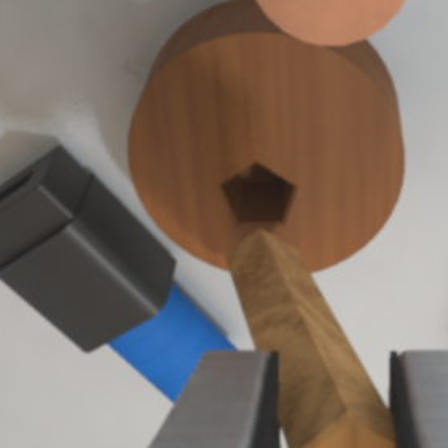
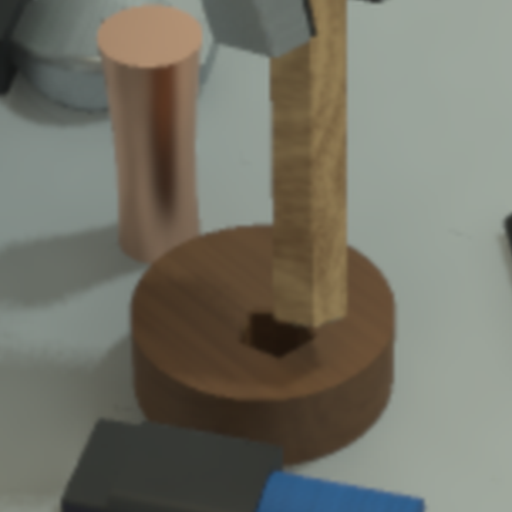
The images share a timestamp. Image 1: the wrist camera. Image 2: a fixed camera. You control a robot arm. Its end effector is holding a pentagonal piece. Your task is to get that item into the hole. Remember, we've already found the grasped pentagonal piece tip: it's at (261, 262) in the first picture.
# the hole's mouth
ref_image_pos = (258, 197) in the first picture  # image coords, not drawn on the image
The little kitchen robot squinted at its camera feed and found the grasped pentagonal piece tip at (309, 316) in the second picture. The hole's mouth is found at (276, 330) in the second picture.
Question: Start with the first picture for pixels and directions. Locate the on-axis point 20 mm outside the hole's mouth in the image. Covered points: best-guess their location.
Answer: (250, 257)
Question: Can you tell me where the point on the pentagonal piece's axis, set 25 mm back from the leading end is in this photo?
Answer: (282, 311)
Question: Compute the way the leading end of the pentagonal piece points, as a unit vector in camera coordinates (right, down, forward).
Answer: [-0.23, -0.39, 0.89]
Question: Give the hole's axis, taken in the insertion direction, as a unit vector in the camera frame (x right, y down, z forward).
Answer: [-0.01, -0.64, 0.76]
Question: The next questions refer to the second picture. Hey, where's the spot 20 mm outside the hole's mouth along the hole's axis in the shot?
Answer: (275, 250)
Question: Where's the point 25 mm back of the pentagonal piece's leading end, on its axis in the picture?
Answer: (308, 190)
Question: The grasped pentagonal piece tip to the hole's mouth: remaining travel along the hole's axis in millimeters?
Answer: 9.1 mm
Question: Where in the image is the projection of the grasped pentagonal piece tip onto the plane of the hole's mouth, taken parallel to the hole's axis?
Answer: (309, 351)
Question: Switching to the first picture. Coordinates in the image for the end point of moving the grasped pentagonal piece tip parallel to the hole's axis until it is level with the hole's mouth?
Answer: (264, 236)
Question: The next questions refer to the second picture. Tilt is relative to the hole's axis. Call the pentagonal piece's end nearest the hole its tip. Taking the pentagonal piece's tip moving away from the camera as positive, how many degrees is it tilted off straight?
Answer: -21°
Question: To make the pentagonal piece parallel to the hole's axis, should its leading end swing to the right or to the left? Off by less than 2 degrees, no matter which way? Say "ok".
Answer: ok
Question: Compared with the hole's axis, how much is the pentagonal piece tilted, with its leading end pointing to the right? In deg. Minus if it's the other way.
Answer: 1
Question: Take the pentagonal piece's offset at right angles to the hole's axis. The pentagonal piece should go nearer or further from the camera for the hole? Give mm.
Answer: Further, 6.3 mm.
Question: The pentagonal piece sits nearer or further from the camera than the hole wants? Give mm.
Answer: Nearer, 6.3 mm.
